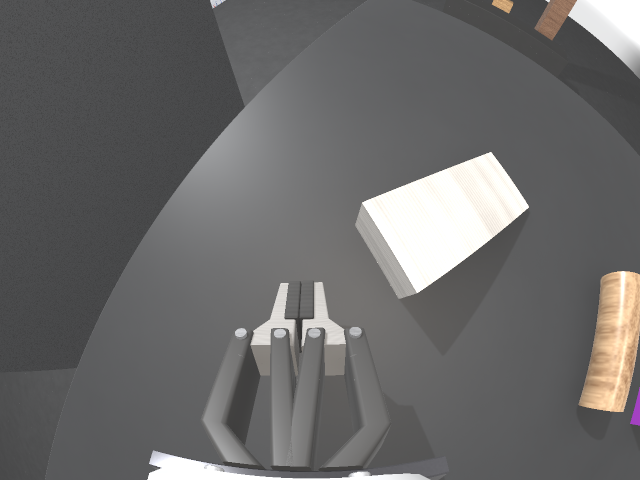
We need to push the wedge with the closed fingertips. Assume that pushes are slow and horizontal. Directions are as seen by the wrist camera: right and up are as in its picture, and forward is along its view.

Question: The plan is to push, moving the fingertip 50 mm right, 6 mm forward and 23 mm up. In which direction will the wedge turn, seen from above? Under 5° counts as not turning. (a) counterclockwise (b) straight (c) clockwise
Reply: b
